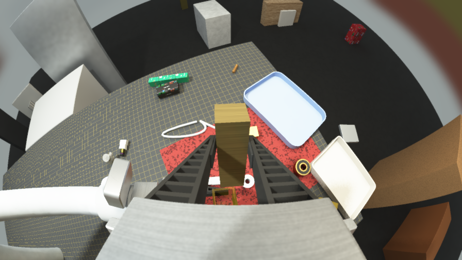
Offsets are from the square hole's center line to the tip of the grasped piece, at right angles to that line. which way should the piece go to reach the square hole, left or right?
left
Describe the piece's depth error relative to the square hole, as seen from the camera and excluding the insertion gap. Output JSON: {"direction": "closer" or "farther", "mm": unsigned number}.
{"direction": "closer", "mm": 7.0}
